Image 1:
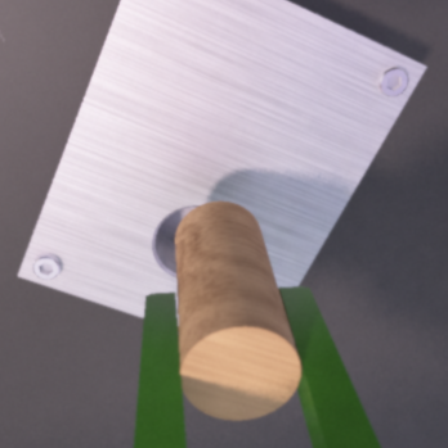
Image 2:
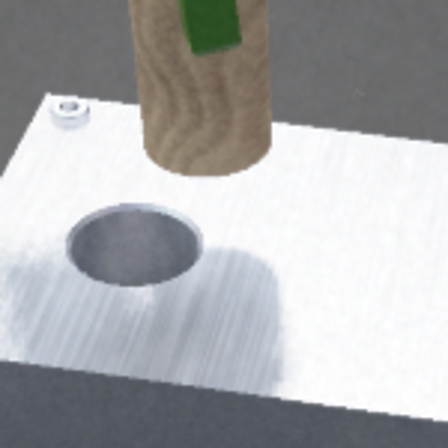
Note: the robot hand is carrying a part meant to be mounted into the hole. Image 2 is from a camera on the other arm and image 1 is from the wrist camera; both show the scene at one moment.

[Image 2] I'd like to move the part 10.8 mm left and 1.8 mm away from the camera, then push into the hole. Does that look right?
No. Swing the part's back end 2 degrees right, pivoting on its leading end. Then make that move, and slide it straight in.
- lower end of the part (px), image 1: (218, 240)
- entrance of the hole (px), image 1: (194, 244)
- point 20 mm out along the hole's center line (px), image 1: (201, 288)
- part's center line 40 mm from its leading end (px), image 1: (240, 373)
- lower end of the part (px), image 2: (207, 142)
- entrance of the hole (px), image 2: (134, 243)
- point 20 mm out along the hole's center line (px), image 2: (127, 124)
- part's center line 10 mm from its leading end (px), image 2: (203, 77)
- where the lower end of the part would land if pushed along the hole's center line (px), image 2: (209, 249)
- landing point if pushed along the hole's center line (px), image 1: (210, 203)
